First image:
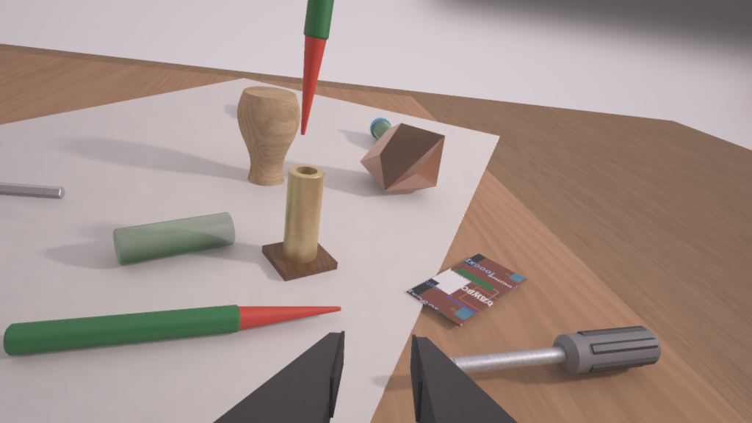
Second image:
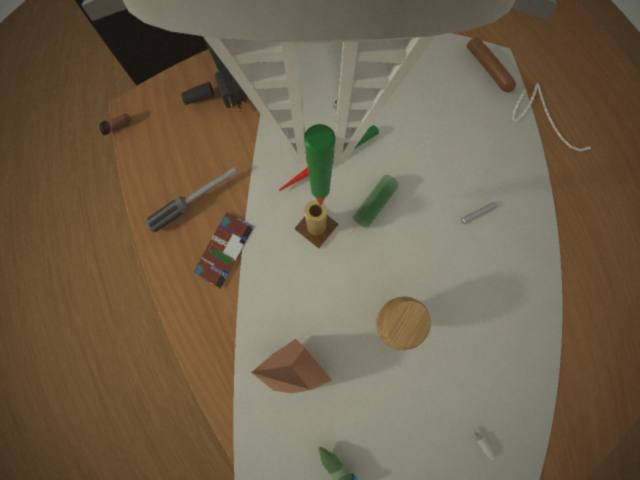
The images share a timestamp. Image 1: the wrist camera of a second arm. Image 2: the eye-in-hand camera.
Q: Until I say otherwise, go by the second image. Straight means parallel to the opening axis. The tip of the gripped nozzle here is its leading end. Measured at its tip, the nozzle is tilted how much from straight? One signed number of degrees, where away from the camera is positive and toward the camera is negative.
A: +8°

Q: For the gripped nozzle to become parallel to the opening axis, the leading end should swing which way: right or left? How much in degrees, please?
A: 0°
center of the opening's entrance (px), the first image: (306, 170)
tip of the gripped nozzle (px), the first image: (302, 134)
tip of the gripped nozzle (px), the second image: (320, 204)
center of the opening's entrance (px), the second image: (315, 210)
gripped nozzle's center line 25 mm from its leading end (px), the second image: (320, 196)
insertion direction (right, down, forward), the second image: [0.00, 0.21, 0.98]
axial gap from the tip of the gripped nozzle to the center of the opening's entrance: 17 mm
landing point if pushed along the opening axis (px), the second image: (320, 211)
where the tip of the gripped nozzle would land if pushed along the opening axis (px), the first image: (300, 168)
